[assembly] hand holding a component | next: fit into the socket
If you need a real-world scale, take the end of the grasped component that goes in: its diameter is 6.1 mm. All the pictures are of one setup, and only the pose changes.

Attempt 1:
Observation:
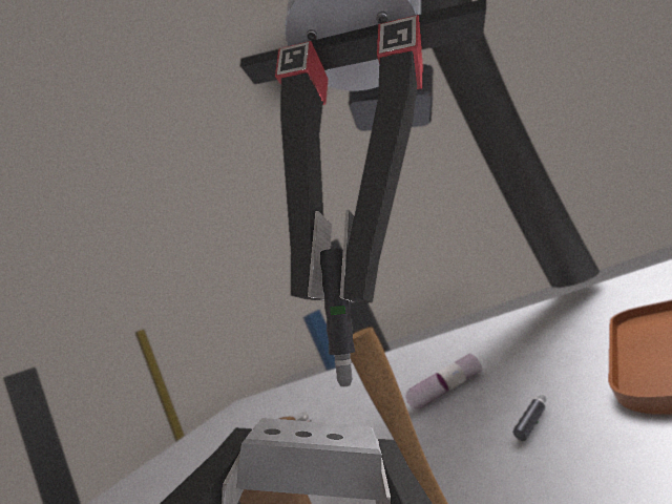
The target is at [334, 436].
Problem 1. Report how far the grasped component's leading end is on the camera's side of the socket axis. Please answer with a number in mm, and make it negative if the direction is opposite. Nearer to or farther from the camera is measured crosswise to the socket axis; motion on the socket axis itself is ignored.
10.4

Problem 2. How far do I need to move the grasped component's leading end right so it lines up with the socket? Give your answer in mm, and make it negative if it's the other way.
-2.9

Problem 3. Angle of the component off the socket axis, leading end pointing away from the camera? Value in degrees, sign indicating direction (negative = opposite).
1
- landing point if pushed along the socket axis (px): [341, 447]
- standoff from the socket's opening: 21.3 mm

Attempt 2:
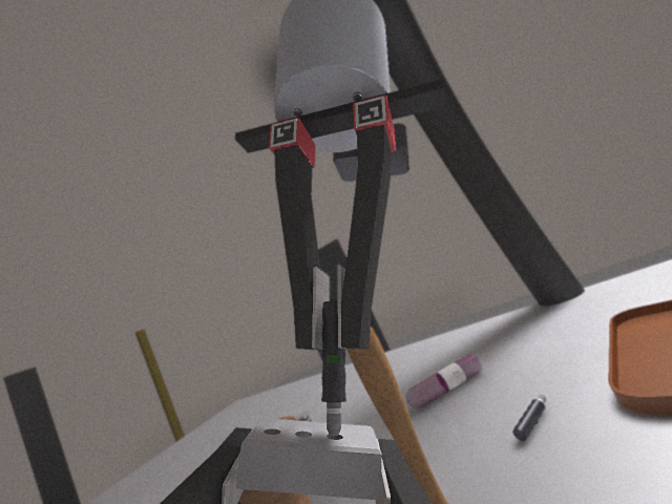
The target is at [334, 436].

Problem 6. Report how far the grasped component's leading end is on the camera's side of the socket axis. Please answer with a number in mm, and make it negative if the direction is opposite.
0.1

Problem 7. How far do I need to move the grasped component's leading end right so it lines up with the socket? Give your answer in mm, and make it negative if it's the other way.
0.4

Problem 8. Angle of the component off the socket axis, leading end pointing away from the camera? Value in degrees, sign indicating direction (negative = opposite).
-6
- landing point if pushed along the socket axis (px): [333, 436]
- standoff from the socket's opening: 0.8 mm
